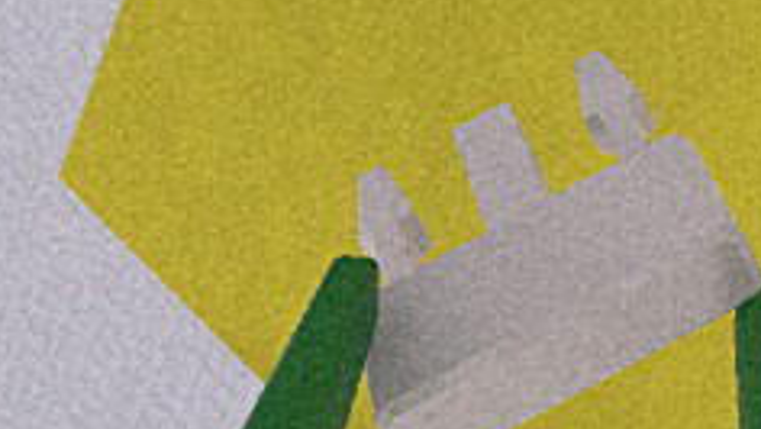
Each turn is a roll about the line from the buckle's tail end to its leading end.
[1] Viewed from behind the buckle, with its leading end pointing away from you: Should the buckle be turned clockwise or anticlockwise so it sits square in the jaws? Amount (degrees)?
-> clockwise, 27°
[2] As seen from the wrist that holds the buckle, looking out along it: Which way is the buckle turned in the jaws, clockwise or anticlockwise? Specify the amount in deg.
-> anticlockwise, 27°
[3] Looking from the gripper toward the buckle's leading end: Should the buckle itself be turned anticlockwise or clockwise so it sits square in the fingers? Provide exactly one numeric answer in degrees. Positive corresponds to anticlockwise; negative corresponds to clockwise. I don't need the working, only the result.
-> -27
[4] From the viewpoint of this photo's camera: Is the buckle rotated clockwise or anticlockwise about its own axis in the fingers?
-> anticlockwise
